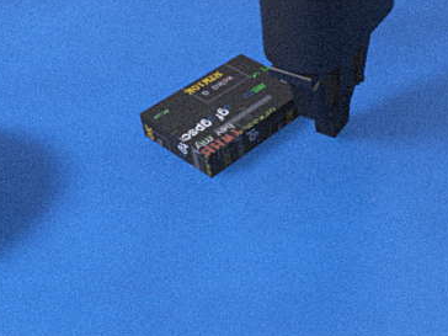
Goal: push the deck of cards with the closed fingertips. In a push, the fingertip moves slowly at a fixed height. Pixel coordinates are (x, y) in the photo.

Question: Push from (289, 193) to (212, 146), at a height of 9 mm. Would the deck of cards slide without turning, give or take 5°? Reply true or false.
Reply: false

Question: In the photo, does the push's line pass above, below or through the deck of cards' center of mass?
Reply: Below it

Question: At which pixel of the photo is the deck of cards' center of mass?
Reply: (227, 111)
